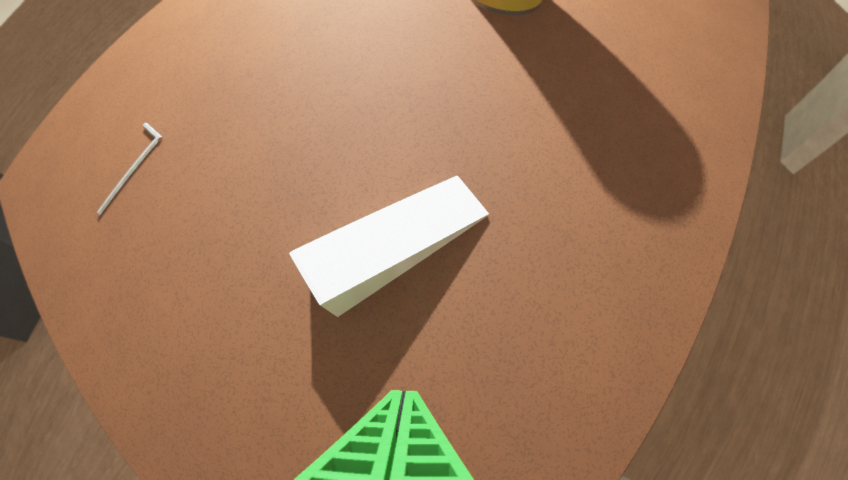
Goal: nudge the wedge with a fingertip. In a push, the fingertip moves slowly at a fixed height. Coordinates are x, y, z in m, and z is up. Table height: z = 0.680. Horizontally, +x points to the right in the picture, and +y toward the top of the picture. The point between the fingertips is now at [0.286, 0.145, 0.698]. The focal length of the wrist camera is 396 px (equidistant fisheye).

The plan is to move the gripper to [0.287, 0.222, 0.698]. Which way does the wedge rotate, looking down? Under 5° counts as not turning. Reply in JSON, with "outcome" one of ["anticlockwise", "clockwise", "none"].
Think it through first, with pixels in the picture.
The push goes from [404, 402] to [407, 240].
In the picture, it goes mostly up.
The center of mass is at [375, 251]. Projected to the push's height, it's at [374, 247].
The push's line passes right of the center of mass.
Pushing up, right of the center of mass, turns it counterclockwise.
Answer: {"outcome": "anticlockwise"}
